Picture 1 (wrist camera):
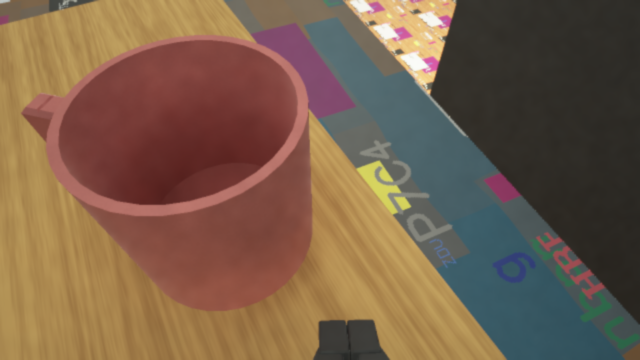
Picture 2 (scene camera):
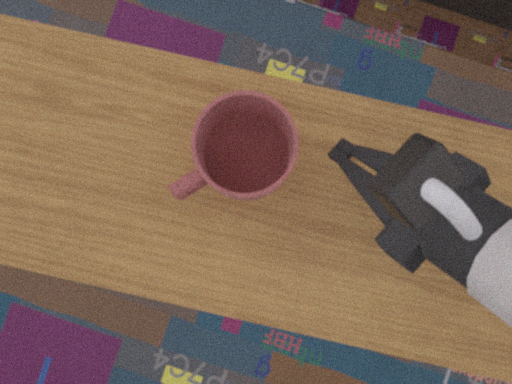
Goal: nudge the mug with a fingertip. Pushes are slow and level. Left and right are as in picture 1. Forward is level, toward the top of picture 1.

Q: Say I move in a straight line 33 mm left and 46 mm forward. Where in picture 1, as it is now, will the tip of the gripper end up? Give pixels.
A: (266, 220)

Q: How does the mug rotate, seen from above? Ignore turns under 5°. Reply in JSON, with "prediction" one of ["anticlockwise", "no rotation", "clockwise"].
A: {"prediction": "anticlockwise"}
